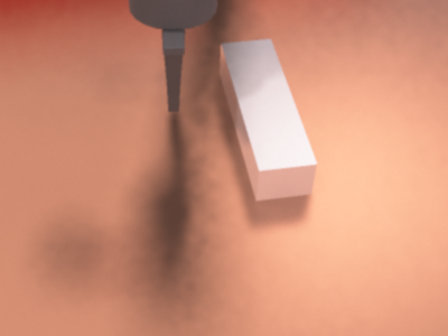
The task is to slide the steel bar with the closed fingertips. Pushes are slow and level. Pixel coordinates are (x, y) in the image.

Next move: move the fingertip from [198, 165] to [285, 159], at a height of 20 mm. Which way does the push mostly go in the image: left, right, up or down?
right

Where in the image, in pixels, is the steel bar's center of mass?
[263, 114]

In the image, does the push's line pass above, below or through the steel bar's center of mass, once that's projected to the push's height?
Below it

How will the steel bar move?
It slides, and turns counterclockwise by about 20° (seen from above).
